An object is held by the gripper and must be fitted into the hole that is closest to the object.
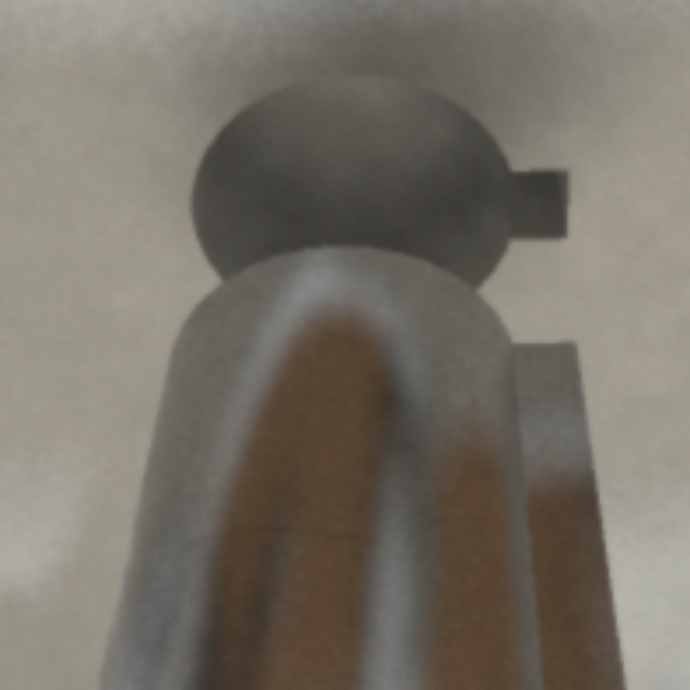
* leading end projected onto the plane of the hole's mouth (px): (352,265)
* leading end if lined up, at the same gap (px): (348,318)
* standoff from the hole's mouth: 14 mm
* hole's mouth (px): (355,210)
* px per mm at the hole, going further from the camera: 8.6
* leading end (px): (345,376)

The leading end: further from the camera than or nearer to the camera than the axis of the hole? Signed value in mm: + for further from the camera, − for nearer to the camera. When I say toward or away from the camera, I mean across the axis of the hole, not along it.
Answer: 7

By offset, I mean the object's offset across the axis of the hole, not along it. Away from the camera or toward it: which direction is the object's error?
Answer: Away from the camera.

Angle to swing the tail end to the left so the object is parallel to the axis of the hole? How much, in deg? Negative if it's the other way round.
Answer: 0.0
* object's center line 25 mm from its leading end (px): (327,657)
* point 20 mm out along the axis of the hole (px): (344,377)
